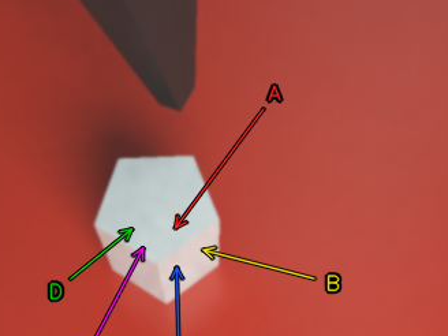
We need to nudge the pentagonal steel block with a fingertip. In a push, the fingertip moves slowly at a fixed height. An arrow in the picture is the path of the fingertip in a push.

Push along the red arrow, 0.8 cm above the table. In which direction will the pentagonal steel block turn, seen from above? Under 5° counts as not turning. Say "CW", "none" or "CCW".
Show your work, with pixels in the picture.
The push goes from (263, 108) to (175, 227).
In the picture, it goes mostly down.
The center of mass is at (161, 229). Projected to the push's height, it's at (164, 243).
The push's line passes through the center of mass.
Pushing down, through the center of mass, slides it with almost no turn.
Answer: none
